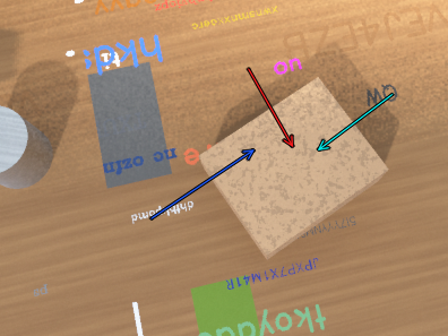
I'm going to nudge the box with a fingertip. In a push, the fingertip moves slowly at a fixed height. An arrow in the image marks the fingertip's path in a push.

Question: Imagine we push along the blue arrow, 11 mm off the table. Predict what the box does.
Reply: It slides, and turns clockwise by about 35° (seen from above).
